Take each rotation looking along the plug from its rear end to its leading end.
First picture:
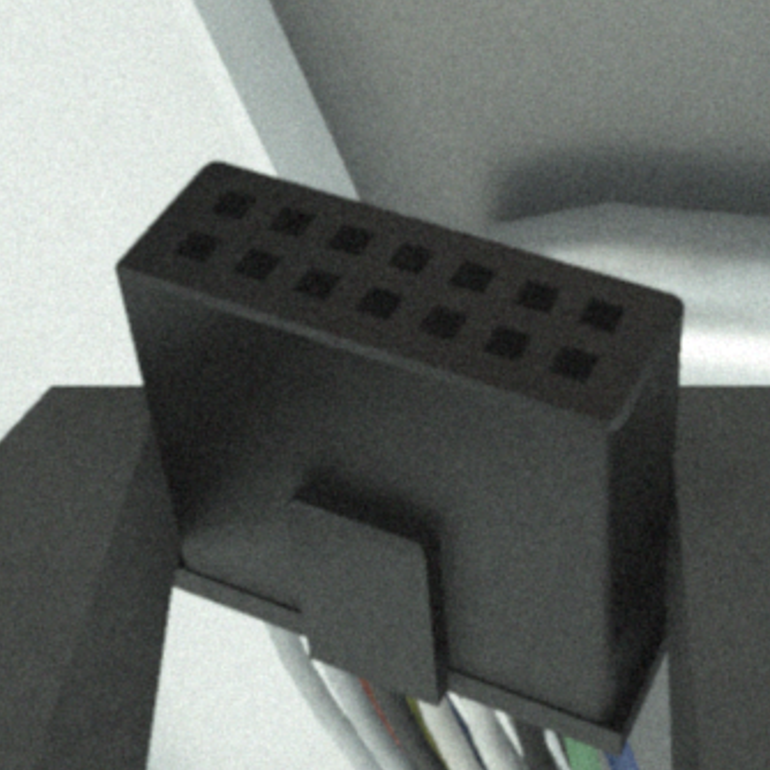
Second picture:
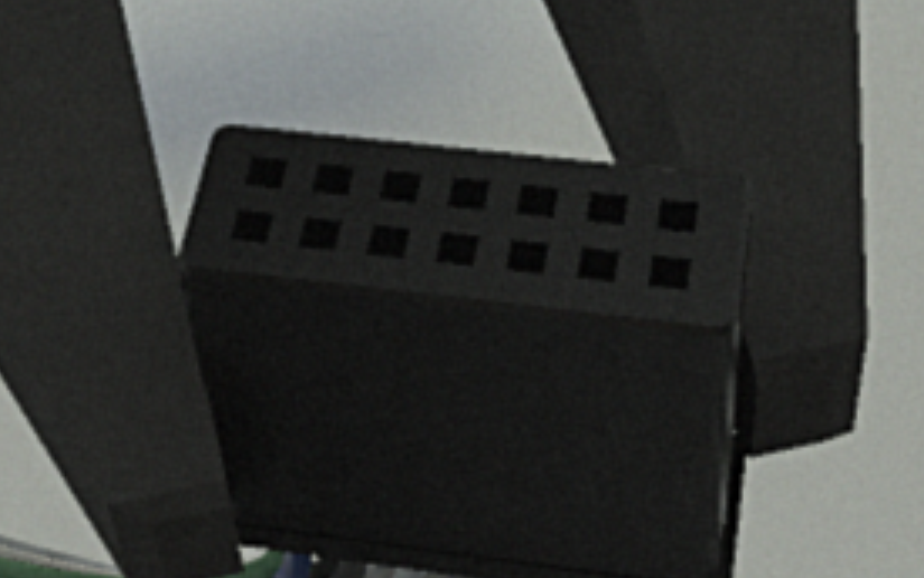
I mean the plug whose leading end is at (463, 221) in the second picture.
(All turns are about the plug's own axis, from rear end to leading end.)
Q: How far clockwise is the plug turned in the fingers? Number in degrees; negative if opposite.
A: -23

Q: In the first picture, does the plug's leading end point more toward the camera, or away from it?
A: toward
